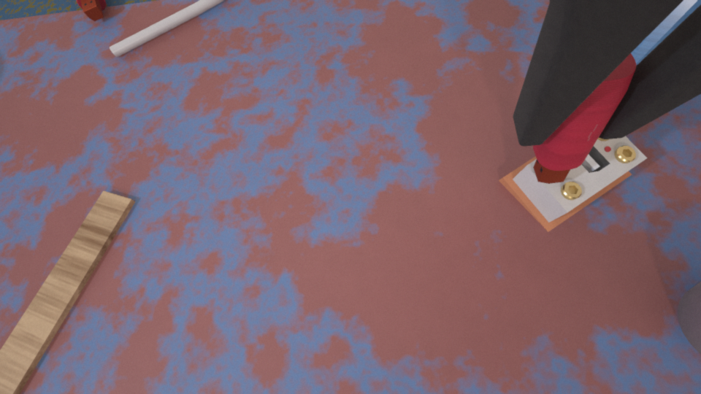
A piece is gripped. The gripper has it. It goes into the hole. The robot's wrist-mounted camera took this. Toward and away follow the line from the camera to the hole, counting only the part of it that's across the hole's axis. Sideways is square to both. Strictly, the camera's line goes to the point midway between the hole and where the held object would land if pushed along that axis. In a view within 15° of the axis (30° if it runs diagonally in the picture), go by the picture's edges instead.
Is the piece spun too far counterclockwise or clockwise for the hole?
Clockwise
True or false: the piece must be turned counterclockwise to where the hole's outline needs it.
True
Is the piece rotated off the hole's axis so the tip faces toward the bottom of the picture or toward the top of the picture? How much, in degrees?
Down, 14 degrees
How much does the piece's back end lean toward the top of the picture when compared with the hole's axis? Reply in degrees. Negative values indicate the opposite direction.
14
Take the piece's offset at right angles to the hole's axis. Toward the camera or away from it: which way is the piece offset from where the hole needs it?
Toward
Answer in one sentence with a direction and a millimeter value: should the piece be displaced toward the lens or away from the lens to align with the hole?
It should be displaced 16.9 mm away from the lens.
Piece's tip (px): (547, 173)
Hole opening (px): (591, 159)
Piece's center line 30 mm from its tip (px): (577, 110)
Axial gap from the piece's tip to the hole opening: 3.1 mm
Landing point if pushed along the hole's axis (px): (543, 176)
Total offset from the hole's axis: 17.6 mm
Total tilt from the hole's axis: 14 degrees
